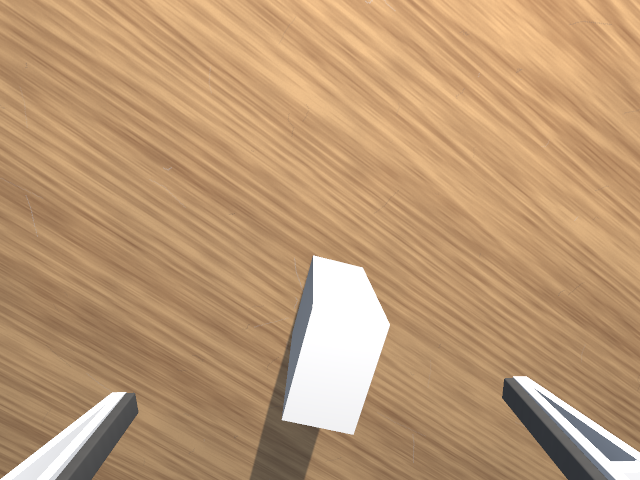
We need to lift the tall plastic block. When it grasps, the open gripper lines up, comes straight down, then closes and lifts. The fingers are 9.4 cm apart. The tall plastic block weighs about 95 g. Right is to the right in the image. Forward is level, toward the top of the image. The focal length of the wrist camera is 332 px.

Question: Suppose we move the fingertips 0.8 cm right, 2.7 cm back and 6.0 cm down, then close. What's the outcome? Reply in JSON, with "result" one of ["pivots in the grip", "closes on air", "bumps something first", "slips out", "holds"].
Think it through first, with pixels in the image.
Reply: Open fingertips: [231, 360] and [439, 352]
Their height above the table: 4.9 cm
Way in: clear.
The fingers overlap it by 2.1 cm from their tips.
Width at the pads: 3.2 cm
Once gripped, the pads press on it about 10° from head-on.
Weight: about 95 g
Center of mass: [329, 329], 0.6 cm horizontally from the middle of where it's gripped
The pads can hold that.
Answer: {"result": "holds"}
